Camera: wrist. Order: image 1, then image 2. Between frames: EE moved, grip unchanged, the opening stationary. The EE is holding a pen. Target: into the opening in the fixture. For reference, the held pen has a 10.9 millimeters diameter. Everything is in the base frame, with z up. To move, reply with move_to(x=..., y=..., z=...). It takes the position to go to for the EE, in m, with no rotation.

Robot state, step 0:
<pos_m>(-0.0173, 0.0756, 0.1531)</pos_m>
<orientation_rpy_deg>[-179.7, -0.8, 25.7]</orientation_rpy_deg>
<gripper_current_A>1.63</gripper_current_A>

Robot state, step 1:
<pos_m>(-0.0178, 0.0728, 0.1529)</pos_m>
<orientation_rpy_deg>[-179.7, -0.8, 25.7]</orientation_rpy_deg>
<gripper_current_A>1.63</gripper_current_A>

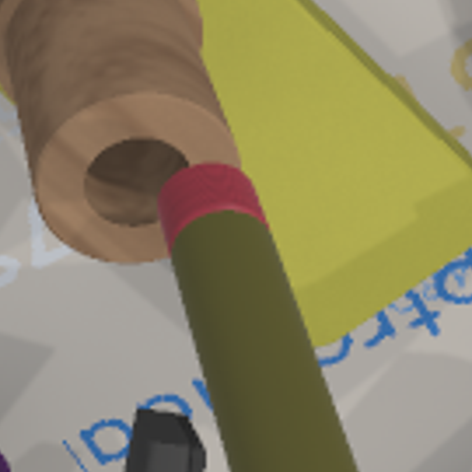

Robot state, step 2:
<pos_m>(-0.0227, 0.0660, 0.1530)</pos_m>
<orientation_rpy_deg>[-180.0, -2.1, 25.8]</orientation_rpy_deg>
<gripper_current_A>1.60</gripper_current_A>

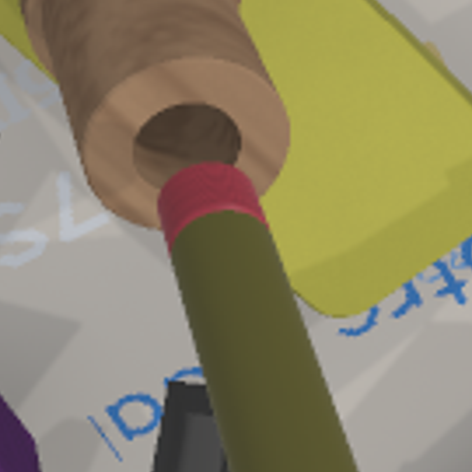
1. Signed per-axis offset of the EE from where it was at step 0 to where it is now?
(-0.0054, -0.0096, -0.0001)
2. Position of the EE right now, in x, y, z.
(-0.0227, 0.0660, 0.1530)
